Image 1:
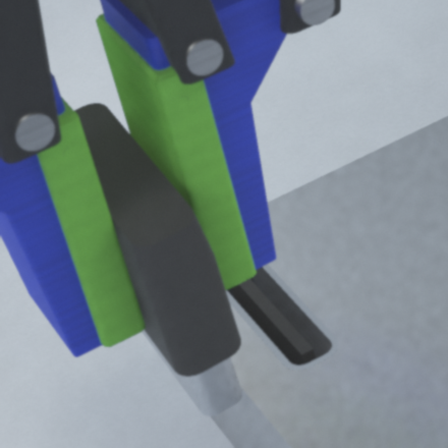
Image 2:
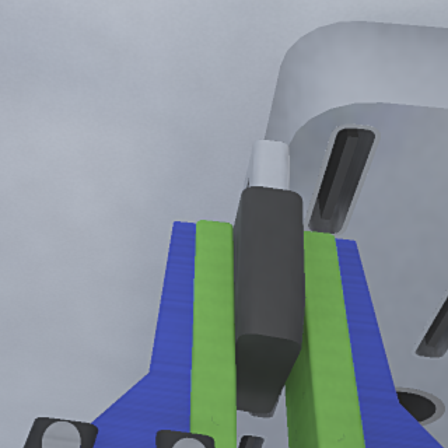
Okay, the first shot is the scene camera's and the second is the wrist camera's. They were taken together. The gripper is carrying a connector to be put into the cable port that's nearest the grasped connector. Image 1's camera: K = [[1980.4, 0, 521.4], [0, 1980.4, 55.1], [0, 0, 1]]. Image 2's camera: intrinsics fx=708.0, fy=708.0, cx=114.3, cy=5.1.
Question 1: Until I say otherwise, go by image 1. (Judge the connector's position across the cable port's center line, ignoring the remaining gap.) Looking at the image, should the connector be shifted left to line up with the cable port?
No
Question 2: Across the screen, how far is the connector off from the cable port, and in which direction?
13 mm to the left
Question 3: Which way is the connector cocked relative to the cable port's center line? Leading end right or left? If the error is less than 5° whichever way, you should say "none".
none
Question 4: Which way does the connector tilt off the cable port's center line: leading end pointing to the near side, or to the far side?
Far side
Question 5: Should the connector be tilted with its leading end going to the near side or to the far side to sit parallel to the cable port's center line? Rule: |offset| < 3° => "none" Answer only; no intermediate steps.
Near side
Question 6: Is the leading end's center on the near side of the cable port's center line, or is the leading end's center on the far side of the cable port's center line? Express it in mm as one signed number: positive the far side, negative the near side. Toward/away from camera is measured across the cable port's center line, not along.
-5
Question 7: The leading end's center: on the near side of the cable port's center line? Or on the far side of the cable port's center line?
Near side
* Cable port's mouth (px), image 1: (267, 304)
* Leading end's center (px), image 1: (179, 345)
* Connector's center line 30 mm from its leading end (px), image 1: (121, 180)
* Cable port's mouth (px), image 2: (339, 184)
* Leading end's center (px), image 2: (260, 187)
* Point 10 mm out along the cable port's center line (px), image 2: (347, 234)
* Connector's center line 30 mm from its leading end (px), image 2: (256, 366)
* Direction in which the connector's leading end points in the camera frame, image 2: [0.16, -0.68, 0.71]
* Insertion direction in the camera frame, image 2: [0.12, -0.62, 0.78]
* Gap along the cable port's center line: 2 mm
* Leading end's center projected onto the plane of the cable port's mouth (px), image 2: (259, 180)
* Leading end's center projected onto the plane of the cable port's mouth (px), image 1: (181, 354)
